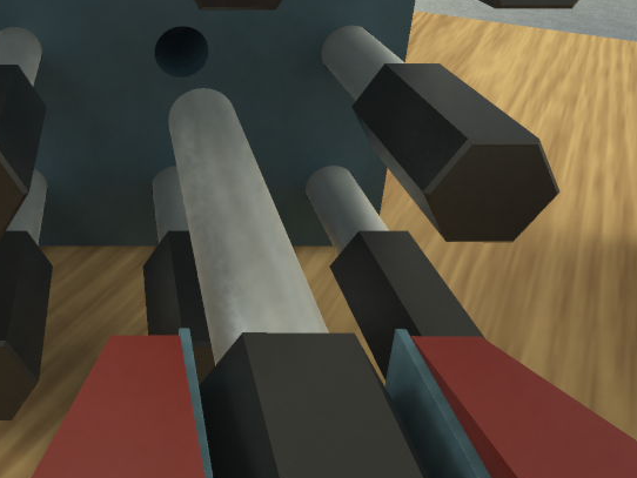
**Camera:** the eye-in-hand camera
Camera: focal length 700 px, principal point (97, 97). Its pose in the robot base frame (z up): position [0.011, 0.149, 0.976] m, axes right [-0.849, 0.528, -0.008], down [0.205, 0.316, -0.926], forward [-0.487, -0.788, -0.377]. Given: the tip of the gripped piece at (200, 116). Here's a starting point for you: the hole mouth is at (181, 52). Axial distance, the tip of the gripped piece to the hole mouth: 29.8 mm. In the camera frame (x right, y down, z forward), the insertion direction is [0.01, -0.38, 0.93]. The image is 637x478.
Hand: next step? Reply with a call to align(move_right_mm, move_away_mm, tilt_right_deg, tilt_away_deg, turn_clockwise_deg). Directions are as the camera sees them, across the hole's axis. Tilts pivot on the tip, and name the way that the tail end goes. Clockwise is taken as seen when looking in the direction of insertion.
align(0.1, 0.1, 0, 0, 0)

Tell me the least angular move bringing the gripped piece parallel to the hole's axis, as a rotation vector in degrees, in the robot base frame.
[0, 0, 0]

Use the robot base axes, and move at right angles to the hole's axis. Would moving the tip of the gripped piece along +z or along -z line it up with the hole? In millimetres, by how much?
0.1 mm -z

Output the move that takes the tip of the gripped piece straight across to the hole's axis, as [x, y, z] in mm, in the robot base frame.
[-0.1, 0.1, -0.1]

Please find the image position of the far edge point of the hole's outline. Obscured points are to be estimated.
(188, 76)

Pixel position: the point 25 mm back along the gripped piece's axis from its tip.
(228, 207)

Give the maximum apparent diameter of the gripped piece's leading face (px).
54

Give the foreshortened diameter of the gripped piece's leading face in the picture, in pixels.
49

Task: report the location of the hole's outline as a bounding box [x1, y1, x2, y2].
[154, 26, 208, 77]

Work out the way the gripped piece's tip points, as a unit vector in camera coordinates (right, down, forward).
[0.01, -0.38, 0.93]

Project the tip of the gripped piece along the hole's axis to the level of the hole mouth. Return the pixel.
(180, 51)
